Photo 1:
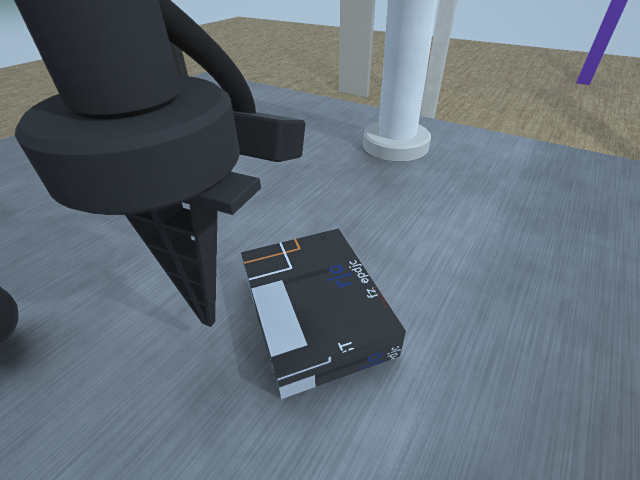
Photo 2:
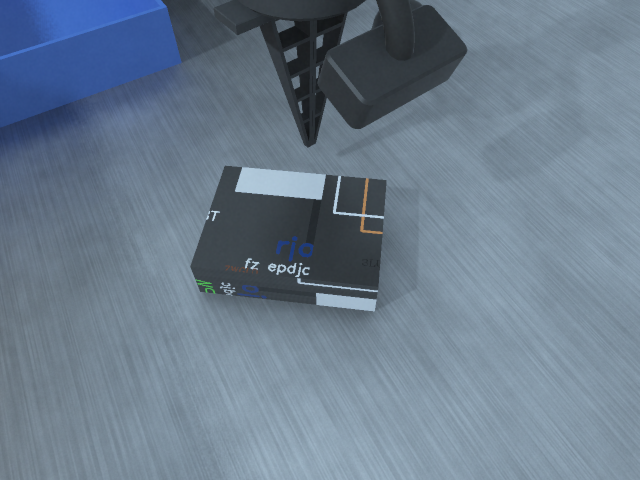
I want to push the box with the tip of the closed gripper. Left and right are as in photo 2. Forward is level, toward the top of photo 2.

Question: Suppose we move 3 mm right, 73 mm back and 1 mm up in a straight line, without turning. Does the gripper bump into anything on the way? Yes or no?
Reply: Yes
